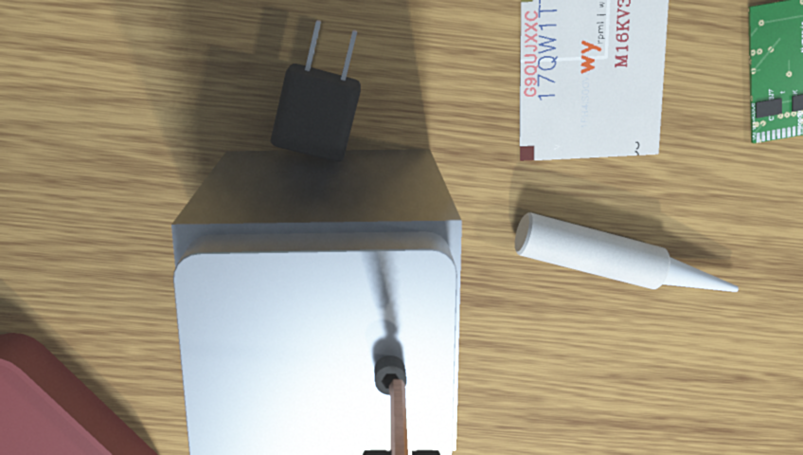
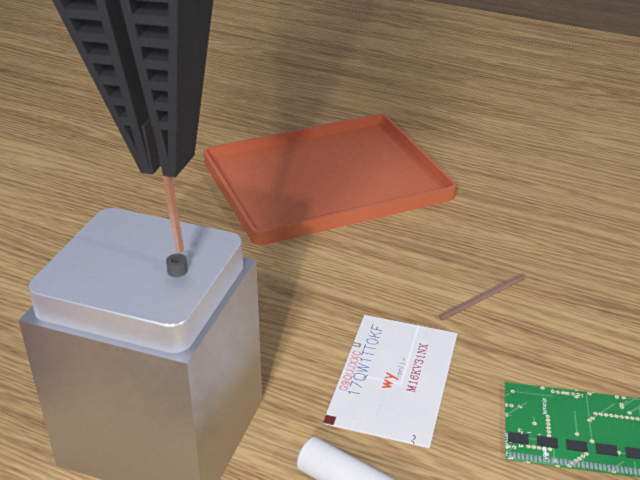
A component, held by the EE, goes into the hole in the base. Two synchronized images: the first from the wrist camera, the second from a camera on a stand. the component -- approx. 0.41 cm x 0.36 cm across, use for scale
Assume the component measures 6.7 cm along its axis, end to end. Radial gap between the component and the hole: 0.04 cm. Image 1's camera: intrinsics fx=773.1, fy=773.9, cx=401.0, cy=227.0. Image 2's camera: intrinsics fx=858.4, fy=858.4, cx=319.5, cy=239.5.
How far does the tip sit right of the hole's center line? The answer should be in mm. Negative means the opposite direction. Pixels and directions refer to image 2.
1.9

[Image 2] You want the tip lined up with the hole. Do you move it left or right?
Left

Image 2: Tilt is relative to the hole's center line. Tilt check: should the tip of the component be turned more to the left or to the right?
left

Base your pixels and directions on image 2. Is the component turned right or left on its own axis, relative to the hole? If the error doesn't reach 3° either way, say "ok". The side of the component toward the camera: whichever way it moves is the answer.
ok
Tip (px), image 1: (397, 385)
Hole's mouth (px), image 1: (390, 381)
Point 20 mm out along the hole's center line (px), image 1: (394, 424)
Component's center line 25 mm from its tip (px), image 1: (399, 445)
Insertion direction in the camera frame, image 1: [-0.06, -0.30, 0.95]
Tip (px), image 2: (179, 250)
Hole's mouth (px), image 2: (176, 259)
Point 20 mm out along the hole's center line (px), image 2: (171, 219)
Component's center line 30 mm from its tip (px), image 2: (169, 189)
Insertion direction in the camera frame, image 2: [-0.01, 0.81, 0.59]
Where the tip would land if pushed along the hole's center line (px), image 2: (180, 258)
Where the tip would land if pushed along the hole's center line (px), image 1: (396, 377)
